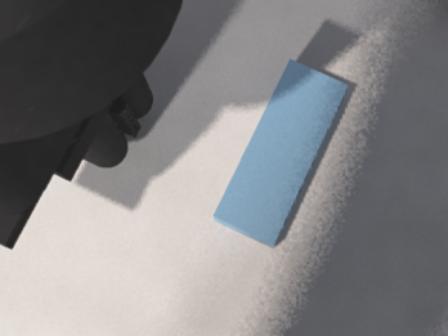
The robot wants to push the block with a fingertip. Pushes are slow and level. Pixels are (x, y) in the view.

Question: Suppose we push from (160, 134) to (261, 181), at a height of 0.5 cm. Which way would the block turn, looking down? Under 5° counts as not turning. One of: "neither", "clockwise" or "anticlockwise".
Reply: anticlockwise
